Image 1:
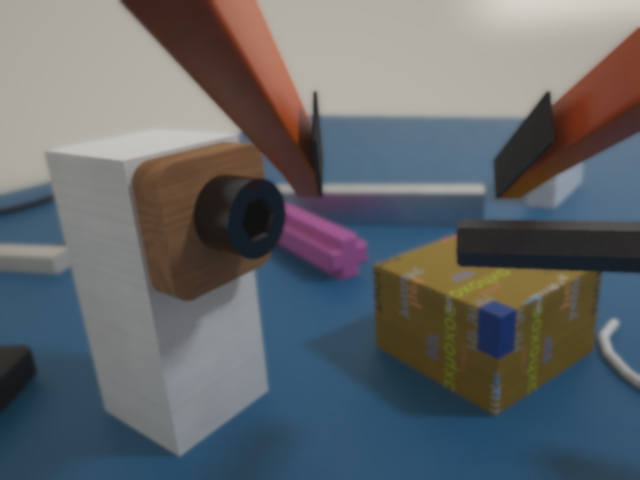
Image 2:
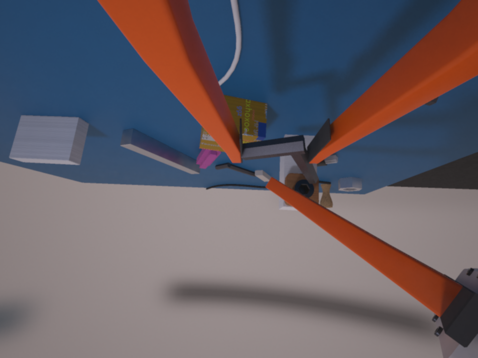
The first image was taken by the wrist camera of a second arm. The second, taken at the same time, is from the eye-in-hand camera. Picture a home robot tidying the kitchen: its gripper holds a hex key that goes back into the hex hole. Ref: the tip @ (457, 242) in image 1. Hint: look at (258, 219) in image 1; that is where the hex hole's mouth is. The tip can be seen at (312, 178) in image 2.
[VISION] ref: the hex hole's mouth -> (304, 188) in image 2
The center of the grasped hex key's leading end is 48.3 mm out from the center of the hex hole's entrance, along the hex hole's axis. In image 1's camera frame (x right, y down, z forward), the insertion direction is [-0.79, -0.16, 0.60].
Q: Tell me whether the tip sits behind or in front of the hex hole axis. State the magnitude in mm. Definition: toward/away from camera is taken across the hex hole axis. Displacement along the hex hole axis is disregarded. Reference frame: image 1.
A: 5 mm behind

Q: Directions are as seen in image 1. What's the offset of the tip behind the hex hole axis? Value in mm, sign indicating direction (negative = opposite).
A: 5

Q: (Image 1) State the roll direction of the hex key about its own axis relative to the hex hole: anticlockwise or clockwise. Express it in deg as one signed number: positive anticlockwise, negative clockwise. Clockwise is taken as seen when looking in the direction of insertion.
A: 3

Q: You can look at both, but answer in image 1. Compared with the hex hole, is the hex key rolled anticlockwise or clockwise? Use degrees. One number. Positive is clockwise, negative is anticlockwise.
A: -3

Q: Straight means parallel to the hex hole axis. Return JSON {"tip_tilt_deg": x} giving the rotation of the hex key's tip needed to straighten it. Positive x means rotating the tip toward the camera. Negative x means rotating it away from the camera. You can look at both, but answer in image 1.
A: {"tip_tilt_deg": -20}

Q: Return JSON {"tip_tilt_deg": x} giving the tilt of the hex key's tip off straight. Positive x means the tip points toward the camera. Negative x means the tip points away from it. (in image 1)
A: {"tip_tilt_deg": 20}

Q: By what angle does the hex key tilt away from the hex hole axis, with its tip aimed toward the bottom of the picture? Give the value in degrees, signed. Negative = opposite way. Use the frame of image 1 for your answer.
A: 9

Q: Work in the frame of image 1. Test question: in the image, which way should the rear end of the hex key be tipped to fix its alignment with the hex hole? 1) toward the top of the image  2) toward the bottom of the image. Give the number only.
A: 2

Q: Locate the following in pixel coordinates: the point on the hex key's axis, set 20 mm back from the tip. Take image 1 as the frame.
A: (570, 245)

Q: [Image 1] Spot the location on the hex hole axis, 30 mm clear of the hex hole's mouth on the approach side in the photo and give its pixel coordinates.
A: (363, 239)

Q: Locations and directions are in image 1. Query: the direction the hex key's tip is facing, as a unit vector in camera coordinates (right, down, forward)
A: [-0.96, -0.02, 0.29]

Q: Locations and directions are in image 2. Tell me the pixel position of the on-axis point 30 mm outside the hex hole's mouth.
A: (312, 182)

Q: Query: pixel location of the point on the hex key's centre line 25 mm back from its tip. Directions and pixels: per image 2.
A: (308, 171)

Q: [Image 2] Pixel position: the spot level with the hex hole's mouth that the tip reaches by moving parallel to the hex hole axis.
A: (298, 189)

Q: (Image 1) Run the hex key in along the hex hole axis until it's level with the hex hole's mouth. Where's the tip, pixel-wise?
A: (273, 210)

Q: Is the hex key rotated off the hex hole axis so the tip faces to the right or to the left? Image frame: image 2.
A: right

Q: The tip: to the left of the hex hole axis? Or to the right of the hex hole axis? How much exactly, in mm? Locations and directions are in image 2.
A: 5 mm left

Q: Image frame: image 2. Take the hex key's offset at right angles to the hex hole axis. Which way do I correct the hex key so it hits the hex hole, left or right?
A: right
